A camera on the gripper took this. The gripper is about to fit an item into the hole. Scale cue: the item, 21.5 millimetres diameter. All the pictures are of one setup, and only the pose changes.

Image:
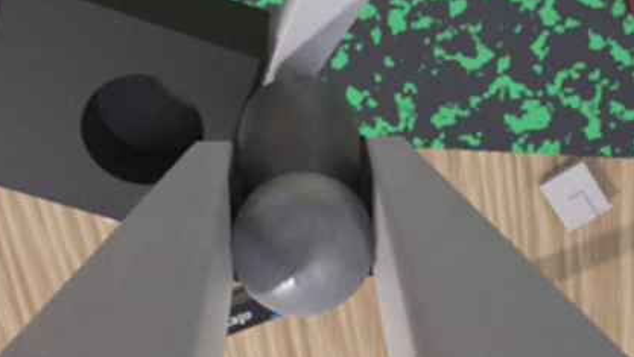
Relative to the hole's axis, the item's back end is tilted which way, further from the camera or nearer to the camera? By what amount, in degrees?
nearer, 4 degrees
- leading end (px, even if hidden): x=299, y=130
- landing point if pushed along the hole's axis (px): x=299, y=125
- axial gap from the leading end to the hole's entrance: 0.2 cm

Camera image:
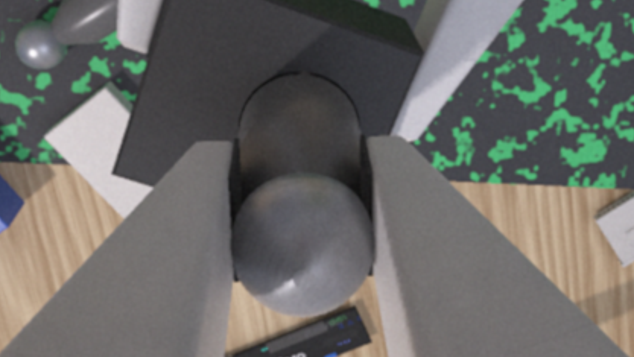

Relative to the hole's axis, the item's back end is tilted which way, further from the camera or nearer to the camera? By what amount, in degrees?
0 degrees
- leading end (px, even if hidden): x=299, y=130
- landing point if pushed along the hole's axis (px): x=299, y=129
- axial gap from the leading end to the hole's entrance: 0.1 cm

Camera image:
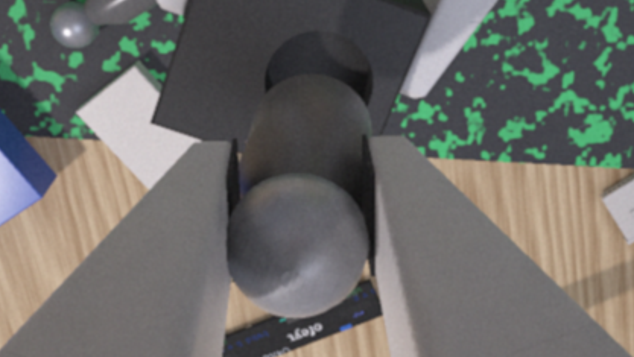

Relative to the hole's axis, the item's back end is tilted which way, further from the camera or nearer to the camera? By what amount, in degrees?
0 degrees
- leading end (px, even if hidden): x=312, y=129
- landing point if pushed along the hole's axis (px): x=312, y=94
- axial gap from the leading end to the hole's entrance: 2.1 cm

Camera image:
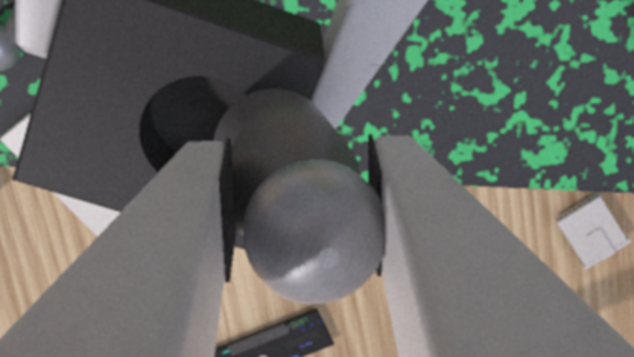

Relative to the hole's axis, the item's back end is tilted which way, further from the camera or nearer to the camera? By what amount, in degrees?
nearer, 7 degrees
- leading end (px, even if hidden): x=273, y=146
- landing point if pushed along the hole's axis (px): x=273, y=142
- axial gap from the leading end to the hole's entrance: 0.2 cm

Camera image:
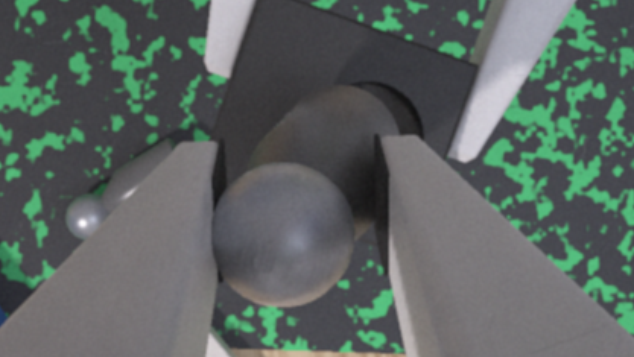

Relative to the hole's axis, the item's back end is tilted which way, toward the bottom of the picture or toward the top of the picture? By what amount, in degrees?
down, 15 degrees
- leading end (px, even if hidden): x=341, y=141
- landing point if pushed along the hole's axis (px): x=338, y=140

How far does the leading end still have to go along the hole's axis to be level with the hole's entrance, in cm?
Can't tell exactly when looking along the axis: roughly 0.7 to 2.6 cm. A side view would help.

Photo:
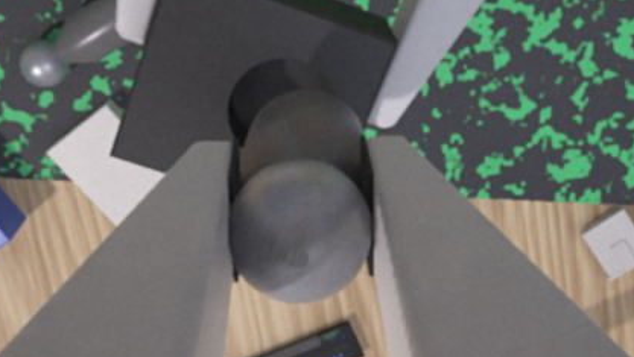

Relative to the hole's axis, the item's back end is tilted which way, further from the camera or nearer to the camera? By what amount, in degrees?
nearer, 4 degrees
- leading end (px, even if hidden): x=306, y=146
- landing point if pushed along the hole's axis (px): x=305, y=123
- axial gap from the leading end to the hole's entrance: 1.5 cm

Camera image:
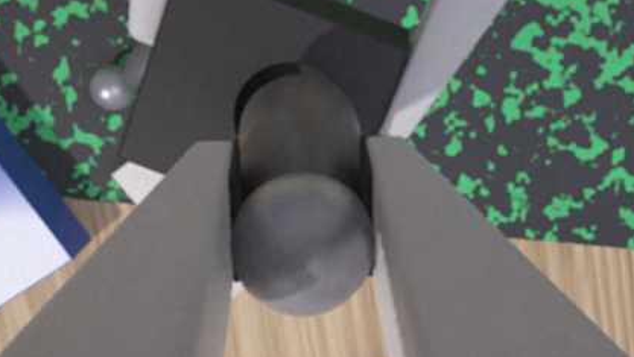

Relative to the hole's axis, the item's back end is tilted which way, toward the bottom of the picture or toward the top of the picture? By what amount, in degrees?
down, 6 degrees
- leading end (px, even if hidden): x=299, y=130
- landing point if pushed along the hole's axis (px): x=305, y=119
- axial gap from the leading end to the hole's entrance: 0.9 cm

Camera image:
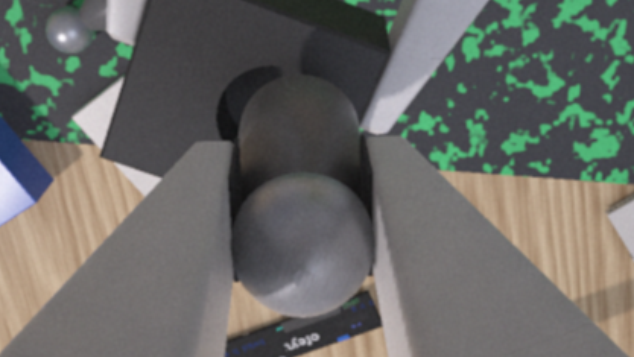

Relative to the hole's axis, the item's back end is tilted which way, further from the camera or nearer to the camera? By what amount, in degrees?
nearer, 2 degrees
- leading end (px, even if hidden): x=299, y=130
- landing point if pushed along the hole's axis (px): x=302, y=109
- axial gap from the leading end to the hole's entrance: 1.2 cm
